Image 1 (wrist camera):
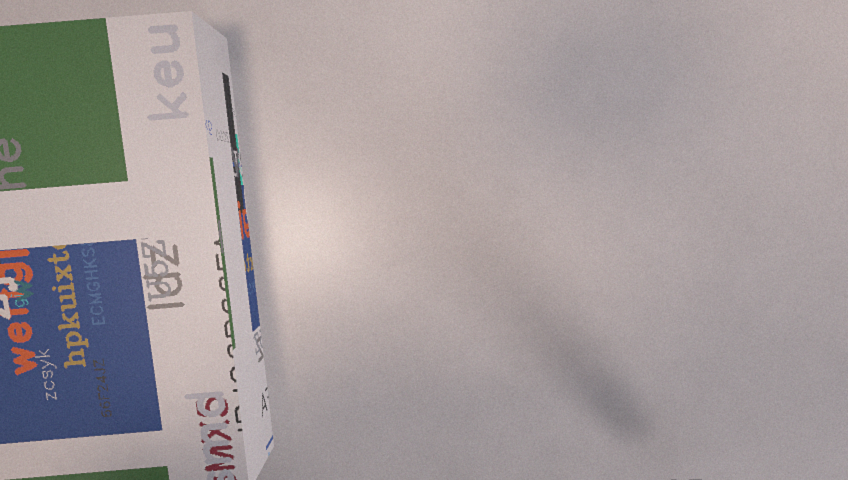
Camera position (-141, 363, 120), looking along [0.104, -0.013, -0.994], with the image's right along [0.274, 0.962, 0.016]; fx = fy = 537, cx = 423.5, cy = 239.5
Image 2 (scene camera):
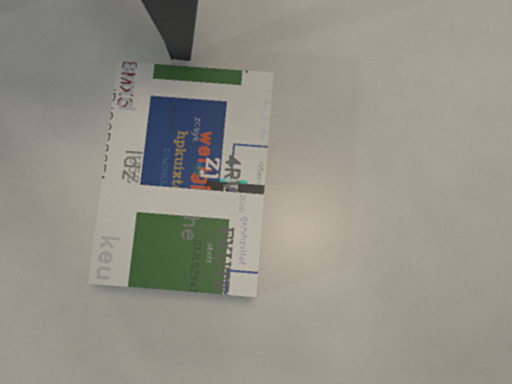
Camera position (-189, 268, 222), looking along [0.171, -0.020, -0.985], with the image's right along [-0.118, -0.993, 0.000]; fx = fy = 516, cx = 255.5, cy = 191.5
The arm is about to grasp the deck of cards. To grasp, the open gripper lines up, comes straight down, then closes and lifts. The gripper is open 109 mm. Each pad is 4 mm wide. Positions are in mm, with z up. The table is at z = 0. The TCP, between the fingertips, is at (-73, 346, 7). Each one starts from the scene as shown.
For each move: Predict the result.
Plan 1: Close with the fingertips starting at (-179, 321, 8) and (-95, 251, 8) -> A finger hits the deck of cards on the way in.
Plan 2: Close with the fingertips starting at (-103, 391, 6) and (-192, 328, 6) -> A finger catches its edge, and pushes it aside.
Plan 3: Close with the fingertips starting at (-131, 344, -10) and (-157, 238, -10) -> A finger hits the table on the way in.
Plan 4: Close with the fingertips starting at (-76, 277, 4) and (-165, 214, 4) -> It slips out as the fingers close.
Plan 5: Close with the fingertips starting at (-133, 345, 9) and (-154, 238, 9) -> It's held firmly, and lifts cleanly.
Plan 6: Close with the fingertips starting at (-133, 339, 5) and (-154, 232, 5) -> It's held firmly, and lifts cleanly.
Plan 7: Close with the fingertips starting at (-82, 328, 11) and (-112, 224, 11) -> It slips out as the fingers close.
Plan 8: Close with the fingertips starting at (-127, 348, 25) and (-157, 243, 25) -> The fingers miss it, and close on air.
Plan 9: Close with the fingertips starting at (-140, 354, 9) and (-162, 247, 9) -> It's held firmly, and lifts cleanly.
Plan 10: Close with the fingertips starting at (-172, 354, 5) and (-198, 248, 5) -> It's held firmly, and lifts cleanly.
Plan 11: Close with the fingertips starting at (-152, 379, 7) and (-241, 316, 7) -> The fingers miss it, and close on air.
